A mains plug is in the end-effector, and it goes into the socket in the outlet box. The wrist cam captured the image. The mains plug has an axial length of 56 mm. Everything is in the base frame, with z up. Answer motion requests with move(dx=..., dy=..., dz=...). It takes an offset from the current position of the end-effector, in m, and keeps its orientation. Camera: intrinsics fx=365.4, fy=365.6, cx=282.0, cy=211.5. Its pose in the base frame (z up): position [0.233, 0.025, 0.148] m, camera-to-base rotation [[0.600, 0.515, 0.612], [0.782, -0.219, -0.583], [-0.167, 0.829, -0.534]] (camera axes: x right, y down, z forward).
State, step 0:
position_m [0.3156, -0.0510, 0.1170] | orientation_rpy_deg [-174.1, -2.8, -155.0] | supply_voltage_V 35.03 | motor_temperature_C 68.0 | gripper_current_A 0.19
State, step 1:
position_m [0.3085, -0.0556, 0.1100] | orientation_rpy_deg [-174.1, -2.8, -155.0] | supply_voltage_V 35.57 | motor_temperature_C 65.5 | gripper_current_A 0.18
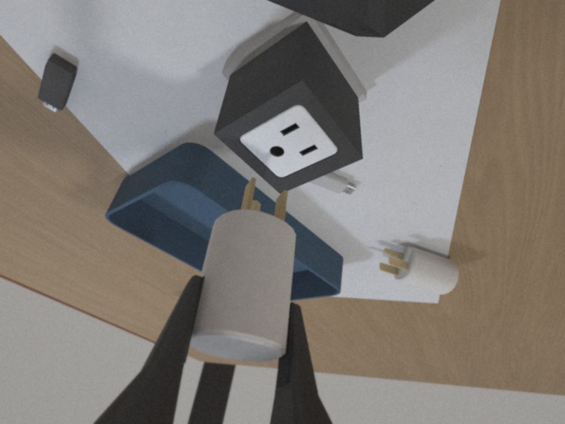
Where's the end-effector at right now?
[0.3085, -0.0556, 0.1100]
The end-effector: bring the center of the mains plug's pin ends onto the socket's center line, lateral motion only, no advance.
move(dx=0.0006, dy=0.0107, dz=-0.0012)
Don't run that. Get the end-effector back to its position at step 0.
move(dx=0.0071, dy=0.0046, dz=0.0070)
